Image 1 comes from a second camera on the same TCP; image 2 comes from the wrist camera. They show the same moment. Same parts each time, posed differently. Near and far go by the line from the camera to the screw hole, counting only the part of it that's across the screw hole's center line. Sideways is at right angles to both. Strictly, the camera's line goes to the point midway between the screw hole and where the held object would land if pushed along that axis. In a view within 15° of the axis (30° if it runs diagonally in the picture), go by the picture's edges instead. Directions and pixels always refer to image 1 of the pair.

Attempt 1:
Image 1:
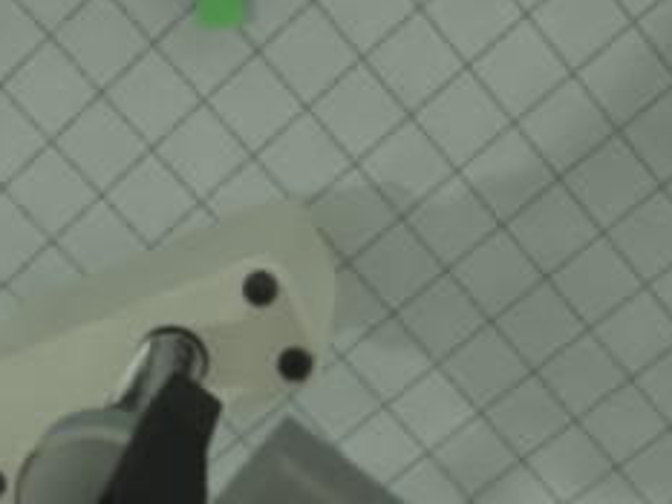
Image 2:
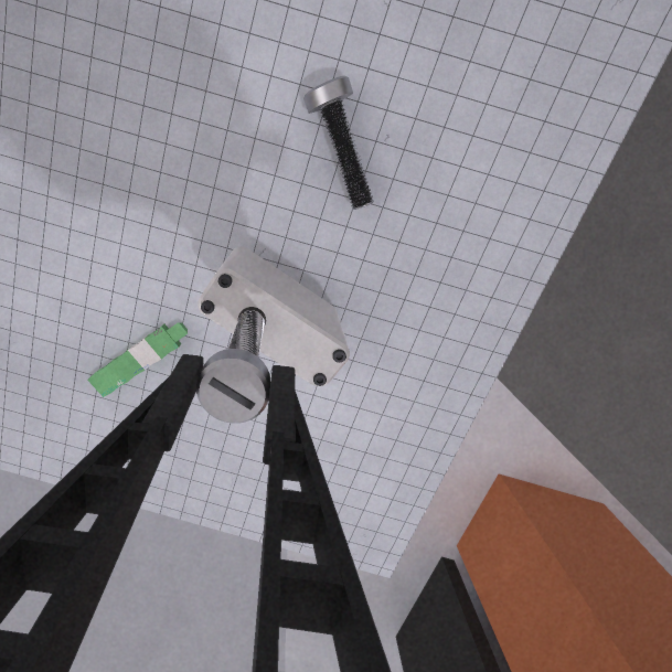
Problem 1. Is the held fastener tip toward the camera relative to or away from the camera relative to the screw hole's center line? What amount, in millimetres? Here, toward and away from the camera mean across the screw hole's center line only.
0.0 mm
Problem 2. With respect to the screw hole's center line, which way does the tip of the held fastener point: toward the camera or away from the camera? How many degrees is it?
0 degrees
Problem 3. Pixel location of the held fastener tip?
(170, 363)
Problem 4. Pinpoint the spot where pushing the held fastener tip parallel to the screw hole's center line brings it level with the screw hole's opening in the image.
(172, 359)

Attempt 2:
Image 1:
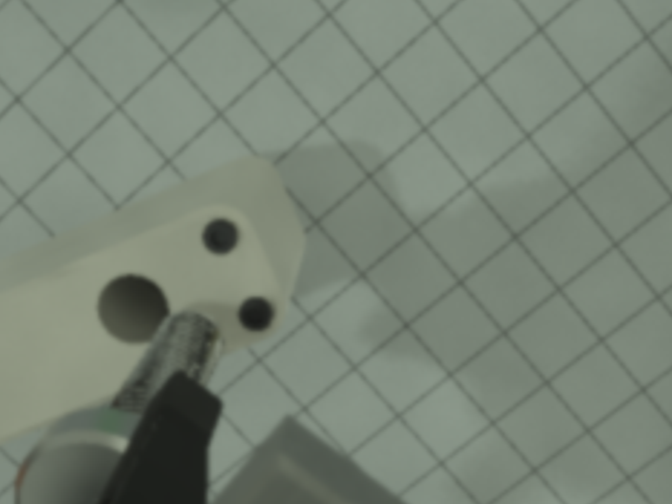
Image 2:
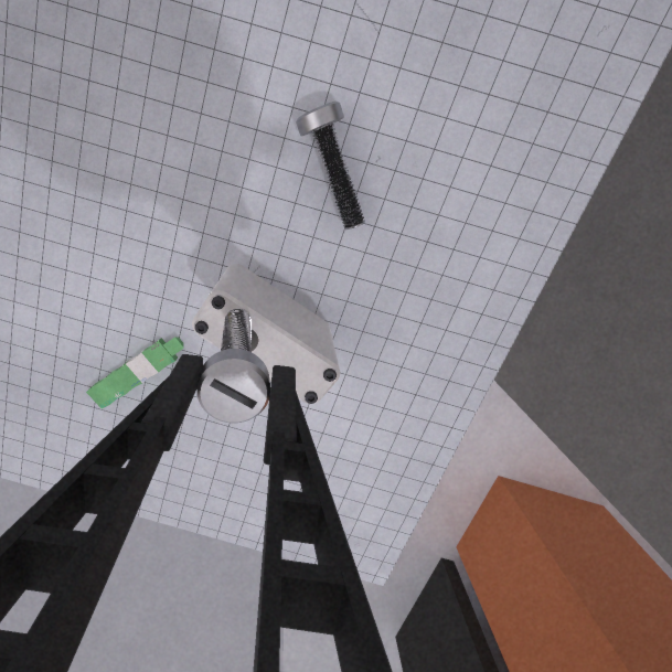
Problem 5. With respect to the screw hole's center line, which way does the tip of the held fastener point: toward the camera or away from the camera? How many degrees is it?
toward, 7 degrees
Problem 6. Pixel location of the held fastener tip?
(192, 339)
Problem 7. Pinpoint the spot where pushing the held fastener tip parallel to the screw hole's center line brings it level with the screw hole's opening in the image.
(195, 333)
